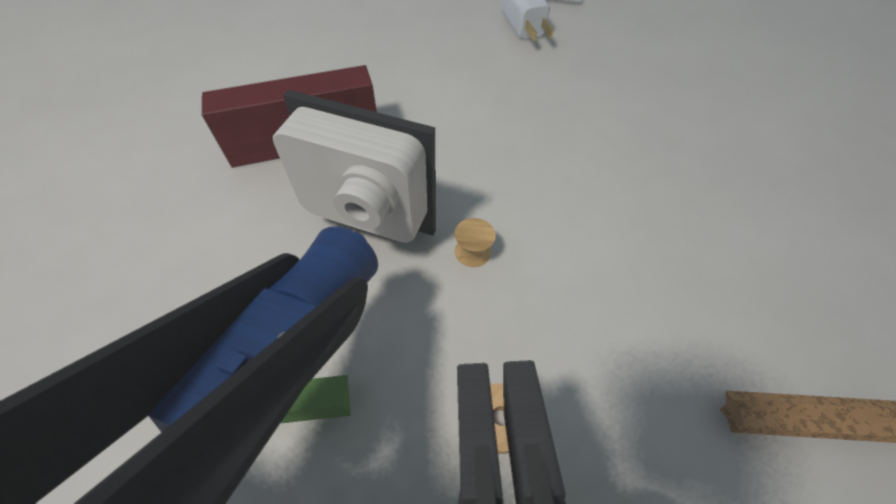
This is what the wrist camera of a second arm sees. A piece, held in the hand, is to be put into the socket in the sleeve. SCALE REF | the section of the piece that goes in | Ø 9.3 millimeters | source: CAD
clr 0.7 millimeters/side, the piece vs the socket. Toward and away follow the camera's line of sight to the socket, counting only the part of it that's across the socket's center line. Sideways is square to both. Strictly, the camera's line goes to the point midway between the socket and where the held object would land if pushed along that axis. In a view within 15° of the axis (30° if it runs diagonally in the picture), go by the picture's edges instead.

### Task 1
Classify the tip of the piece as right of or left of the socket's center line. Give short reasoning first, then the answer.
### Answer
Tip at x=357, y=241, socket at x=356, y=211
Gap along the axis ≈ 13.0 mm
Pushed straight in, it lands at x=372, y=215
Its miss has a component of 15.3 px right
Scale that way ≈ 2.6 px/mm
Offset = 15.3 / 2.6 = 5.9 mm
Answer: right

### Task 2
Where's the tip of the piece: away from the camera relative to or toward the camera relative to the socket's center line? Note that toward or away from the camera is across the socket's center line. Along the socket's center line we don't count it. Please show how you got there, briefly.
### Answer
Tip at x=357, y=241, socket at x=356, y=211
Gap along the axis ≈ 13.0 mm
Pushed straight in, it lands at x=372, y=215
Its miss has a component of 4.8 px toward the camera
Scale that way ≈ 1.3 px/mm
Offset = 4.8 / 1.3 = 3.7 mm
Answer: toward

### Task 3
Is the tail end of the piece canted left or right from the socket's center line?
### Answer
left

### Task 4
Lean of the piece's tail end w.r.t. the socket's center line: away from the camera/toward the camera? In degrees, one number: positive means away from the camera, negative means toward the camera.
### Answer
-14
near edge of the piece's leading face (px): x=361, y=234
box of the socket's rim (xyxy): [344, 202, 369, 220]
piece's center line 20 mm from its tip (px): x=329, y=276
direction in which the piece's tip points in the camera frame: [0.33, -0.61, 0.72]
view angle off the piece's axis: 49°
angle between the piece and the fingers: 19°
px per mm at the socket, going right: 2.6
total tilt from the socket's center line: 15°
